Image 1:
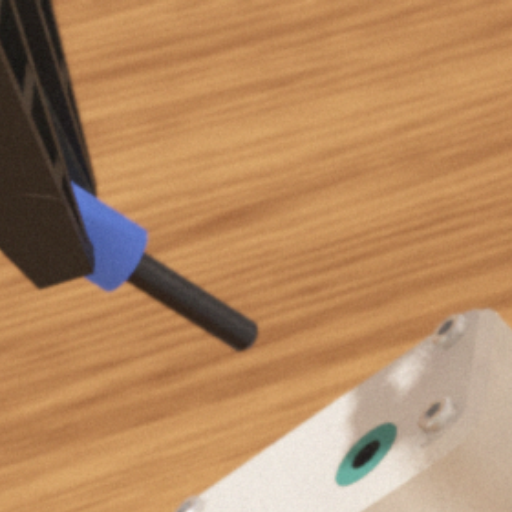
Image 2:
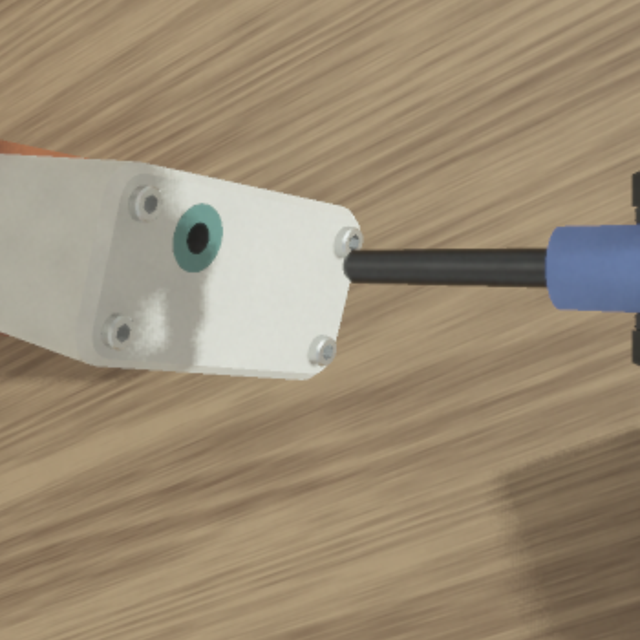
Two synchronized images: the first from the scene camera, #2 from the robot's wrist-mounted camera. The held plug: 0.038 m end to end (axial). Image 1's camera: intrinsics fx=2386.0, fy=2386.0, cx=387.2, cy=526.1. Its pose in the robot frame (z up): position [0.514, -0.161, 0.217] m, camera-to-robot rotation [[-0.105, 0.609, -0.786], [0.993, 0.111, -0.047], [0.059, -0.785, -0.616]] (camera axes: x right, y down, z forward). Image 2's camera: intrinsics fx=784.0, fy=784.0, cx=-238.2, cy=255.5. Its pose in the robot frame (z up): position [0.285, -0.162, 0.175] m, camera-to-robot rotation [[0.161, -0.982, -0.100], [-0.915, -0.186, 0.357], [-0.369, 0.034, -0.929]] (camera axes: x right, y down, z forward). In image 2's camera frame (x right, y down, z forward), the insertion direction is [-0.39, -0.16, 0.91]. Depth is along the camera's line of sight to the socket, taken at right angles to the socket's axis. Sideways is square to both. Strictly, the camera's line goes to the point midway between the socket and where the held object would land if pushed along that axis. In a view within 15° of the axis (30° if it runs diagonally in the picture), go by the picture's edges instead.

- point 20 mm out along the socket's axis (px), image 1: (250, 343)
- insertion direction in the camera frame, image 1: [0.66, 0.63, 0.40]
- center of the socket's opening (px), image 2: (197, 238)
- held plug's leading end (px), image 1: (250, 339)
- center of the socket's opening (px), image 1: (366, 454)
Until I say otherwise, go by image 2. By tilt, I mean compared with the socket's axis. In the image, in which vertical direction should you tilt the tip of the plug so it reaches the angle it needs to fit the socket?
Up
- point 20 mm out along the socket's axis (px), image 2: (349, 261)
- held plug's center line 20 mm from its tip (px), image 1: (110, 251)
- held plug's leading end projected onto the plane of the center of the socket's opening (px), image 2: (196, 242)
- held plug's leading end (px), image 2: (348, 266)
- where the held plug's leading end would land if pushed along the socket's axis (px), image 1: (366, 451)
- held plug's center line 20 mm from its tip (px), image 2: (588, 268)
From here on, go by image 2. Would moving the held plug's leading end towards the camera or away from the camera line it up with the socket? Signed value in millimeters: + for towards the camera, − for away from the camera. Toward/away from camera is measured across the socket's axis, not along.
0.0
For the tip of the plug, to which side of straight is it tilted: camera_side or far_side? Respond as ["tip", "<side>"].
["tip", "camera_side"]
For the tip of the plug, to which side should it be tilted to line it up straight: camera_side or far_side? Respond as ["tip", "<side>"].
["tip", "far_side"]
